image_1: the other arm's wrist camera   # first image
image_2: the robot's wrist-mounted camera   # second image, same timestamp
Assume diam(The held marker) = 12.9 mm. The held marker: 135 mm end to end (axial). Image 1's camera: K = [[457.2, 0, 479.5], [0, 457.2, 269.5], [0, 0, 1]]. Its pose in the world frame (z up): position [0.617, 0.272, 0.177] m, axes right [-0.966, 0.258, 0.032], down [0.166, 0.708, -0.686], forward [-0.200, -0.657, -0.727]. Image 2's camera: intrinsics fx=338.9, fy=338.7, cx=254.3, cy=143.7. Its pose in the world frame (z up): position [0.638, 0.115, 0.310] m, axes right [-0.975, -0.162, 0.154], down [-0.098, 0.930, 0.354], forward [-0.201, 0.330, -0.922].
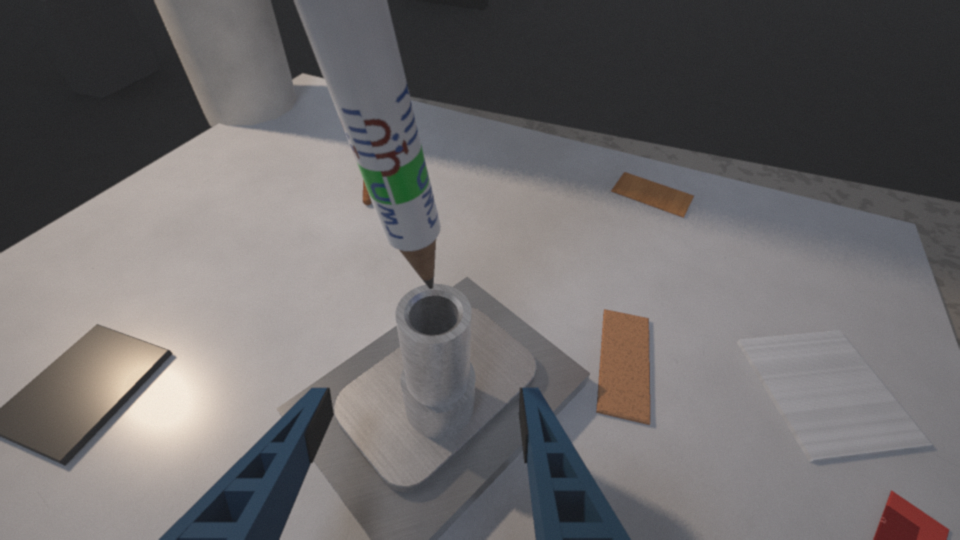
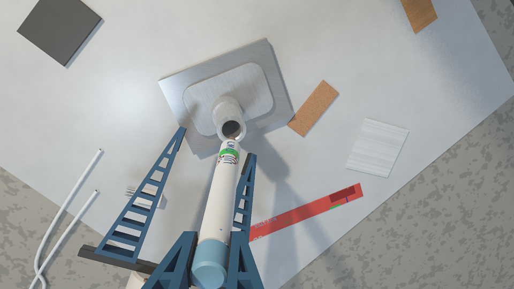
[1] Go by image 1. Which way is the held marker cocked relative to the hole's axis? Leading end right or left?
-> right

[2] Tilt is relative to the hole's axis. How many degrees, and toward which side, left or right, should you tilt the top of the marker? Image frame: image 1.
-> 8 degrees, right

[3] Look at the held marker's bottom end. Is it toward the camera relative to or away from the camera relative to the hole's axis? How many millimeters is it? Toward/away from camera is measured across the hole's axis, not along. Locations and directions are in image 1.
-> toward, 0.6 mm

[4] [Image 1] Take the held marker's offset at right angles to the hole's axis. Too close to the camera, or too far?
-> Too close.

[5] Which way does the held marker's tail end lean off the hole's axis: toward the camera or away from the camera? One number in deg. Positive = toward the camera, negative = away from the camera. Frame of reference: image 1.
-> 4
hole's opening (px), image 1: [433, 312]
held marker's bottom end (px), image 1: [431, 287]
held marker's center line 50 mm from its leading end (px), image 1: [380, 126]
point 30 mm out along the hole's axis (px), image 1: [428, 234]
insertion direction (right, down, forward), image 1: [-0.03, 0.69, 0.73]
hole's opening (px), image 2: [231, 130]
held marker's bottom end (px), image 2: [232, 136]
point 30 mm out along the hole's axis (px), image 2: [235, 144]
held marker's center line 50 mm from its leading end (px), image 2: [227, 167]
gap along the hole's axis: 11.6 mm
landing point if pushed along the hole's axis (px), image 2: [231, 130]
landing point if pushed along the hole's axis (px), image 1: [432, 313]

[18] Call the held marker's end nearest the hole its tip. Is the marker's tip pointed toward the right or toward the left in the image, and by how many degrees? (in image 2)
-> Toward the right, 9°

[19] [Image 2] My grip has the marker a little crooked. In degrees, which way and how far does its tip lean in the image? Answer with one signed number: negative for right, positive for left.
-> -9°
